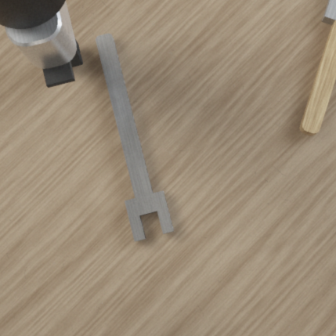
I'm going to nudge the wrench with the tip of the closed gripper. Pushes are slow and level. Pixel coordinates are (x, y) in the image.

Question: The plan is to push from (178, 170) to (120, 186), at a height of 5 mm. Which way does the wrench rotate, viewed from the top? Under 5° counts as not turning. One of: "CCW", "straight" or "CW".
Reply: CW
